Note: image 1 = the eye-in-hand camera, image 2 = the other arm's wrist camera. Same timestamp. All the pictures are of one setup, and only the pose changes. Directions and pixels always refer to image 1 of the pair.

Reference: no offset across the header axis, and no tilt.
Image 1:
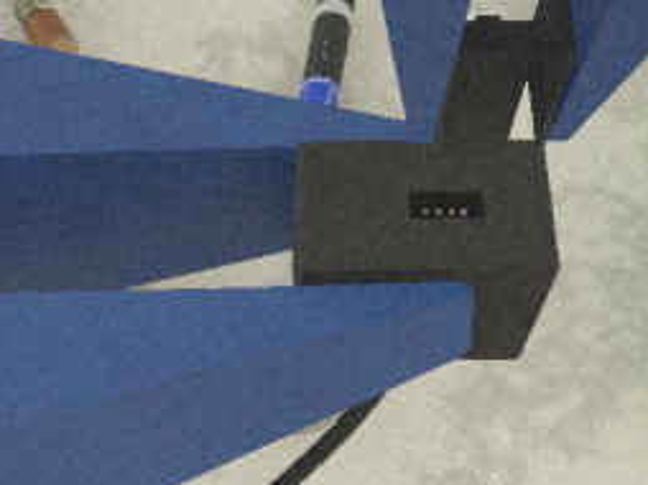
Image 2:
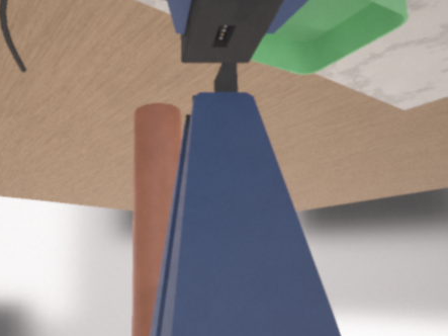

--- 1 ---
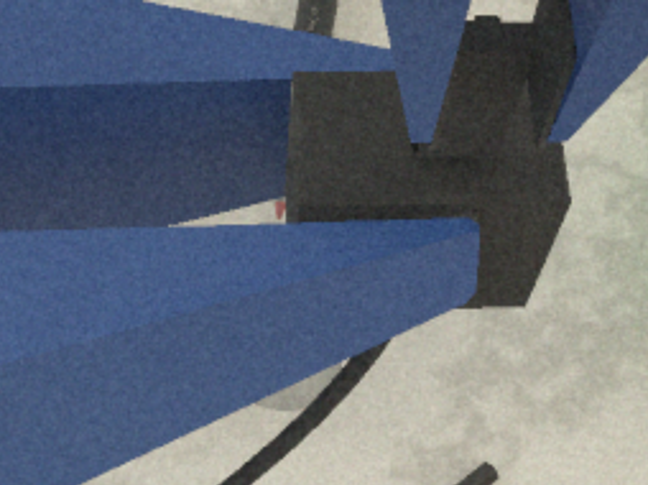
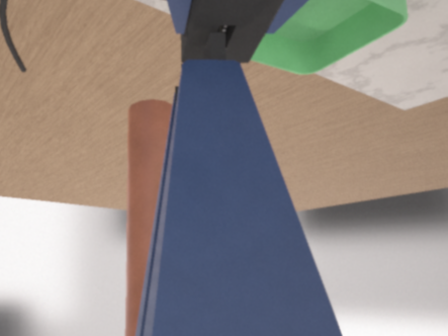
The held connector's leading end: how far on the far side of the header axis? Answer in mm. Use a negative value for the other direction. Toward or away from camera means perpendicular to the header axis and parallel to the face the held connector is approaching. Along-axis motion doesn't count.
-3

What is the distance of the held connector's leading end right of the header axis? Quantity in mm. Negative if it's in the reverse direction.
+1

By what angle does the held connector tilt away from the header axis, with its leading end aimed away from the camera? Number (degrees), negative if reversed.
-0.6

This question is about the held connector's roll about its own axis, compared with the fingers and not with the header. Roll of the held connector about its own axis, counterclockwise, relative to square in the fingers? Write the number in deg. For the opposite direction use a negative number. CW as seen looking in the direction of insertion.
0.0

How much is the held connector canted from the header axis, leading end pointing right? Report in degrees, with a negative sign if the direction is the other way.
-1.9

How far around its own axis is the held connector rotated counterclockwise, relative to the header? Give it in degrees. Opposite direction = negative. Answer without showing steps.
-0.7

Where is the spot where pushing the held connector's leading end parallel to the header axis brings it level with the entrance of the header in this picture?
[454, 153]

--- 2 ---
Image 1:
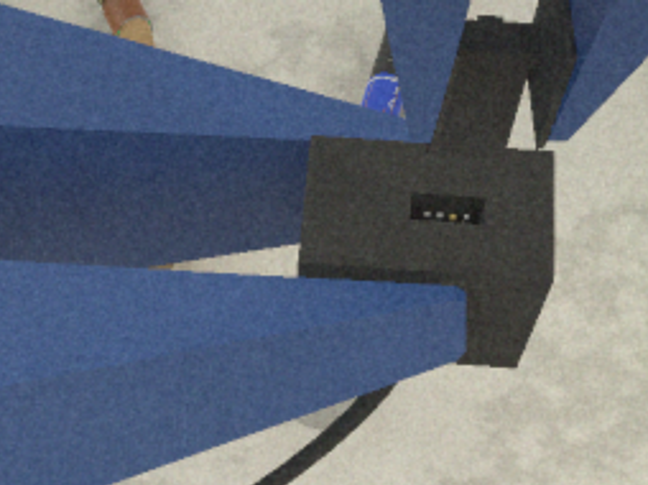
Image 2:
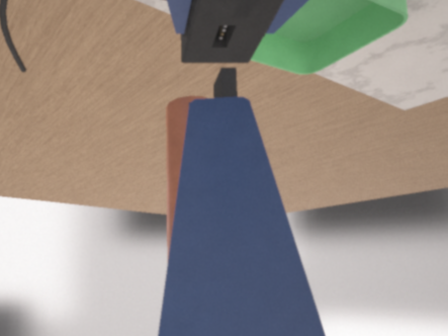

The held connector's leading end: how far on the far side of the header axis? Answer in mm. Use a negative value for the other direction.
0

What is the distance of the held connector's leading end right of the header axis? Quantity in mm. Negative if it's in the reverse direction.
0

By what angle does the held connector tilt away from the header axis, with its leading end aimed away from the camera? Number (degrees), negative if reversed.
0.0

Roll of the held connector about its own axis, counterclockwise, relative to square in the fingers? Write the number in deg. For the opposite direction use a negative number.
-6.4

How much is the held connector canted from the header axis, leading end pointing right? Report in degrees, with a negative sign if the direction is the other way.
+0.1

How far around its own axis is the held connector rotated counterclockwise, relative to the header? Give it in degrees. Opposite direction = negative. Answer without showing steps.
0.0

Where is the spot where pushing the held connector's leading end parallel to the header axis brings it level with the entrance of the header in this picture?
[448, 209]

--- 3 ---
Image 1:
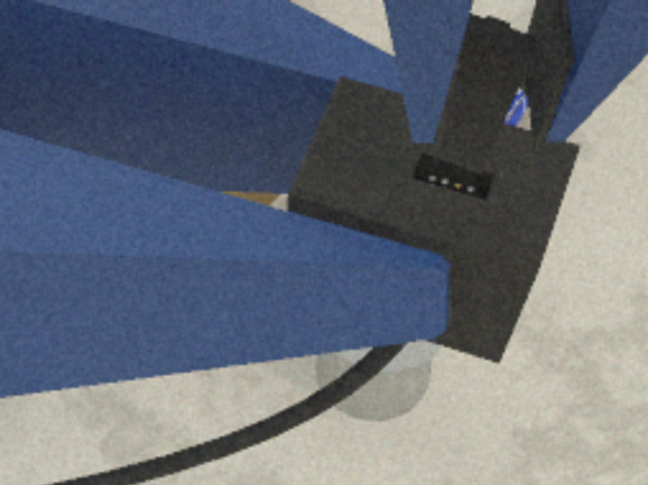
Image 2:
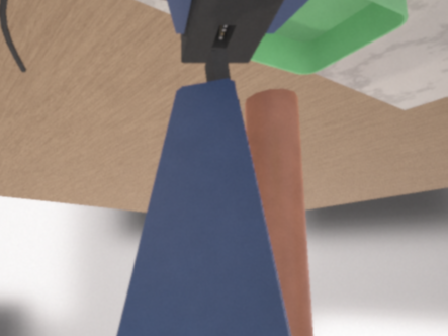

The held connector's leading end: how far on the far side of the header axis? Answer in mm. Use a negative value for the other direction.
-3

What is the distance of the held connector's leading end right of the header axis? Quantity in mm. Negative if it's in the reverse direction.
-2

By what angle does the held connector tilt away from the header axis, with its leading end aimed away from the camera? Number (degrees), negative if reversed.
-6.6

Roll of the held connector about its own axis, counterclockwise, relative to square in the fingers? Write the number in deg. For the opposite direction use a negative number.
-19.6

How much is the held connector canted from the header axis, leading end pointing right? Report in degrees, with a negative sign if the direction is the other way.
-6.2

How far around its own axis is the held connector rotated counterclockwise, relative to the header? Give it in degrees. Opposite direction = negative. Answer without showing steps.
+1.1

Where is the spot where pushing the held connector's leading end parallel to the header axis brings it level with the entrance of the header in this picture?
[438, 190]

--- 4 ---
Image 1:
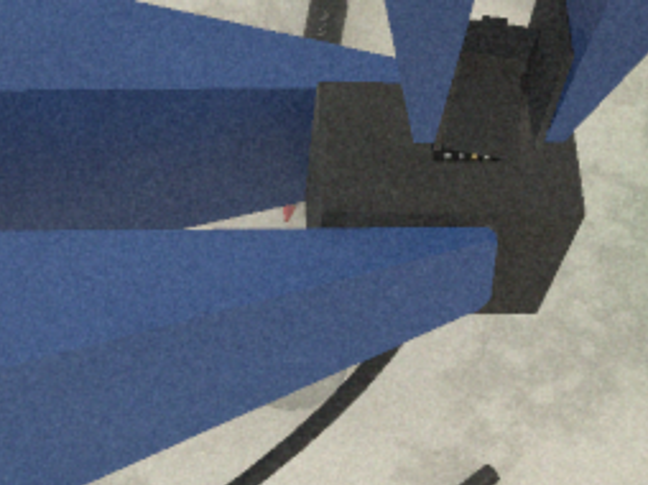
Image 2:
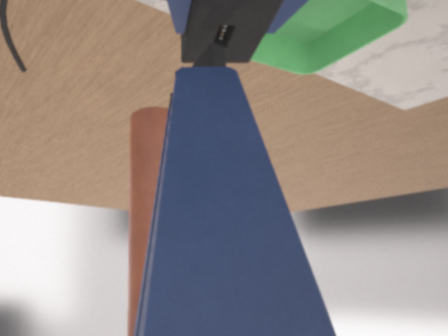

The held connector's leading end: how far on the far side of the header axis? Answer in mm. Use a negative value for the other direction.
-5

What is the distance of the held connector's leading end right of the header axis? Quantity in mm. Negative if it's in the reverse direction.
+2

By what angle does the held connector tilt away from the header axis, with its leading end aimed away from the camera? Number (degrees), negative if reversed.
+5.0

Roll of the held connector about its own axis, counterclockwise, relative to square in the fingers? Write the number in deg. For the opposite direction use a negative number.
-24.7

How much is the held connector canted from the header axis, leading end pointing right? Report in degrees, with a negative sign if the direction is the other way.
+13.9

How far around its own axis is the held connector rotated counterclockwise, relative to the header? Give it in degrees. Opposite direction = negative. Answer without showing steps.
-24.7

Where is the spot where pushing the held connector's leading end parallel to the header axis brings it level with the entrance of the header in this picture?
[475, 176]

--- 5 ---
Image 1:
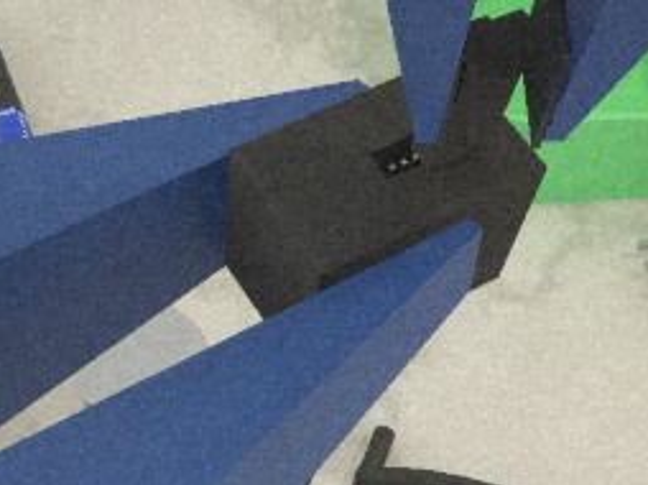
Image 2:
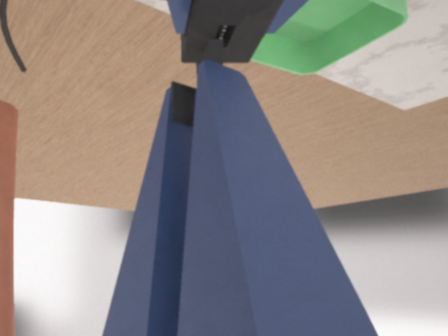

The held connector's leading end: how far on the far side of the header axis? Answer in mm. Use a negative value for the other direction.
+2

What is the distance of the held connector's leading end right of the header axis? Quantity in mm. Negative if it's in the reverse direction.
+5

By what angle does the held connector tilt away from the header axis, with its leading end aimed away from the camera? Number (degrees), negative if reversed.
-2.2

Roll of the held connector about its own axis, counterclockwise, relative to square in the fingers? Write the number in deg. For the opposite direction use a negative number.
+30.9

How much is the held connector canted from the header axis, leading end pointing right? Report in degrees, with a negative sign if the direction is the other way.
-3.9

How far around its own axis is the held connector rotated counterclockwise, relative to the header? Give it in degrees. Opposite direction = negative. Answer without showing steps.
+0.6

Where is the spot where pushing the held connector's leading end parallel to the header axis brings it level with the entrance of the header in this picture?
[448, 151]
